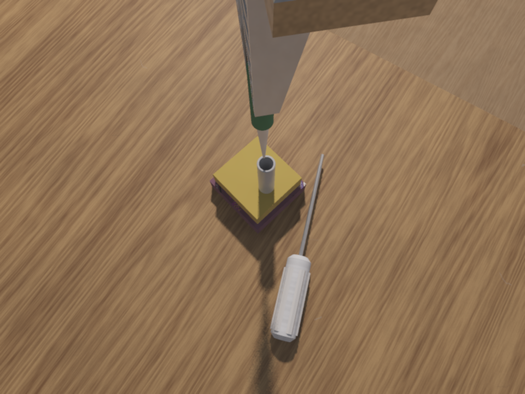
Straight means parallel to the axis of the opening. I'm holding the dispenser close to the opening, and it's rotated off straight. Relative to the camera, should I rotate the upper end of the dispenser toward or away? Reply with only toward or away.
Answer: toward
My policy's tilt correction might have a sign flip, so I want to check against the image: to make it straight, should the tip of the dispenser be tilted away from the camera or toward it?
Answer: The tip should be tilted away from the camera.
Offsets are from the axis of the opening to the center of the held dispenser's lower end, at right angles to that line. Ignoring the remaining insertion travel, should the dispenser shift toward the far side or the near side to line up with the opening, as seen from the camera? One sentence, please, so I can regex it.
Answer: It should shift toward the near side.
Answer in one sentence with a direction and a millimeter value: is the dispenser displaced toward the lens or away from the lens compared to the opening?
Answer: It is displaced 1.7 mm away from the lens.
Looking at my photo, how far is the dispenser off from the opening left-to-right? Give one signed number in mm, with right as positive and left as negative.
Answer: -1.3 mm
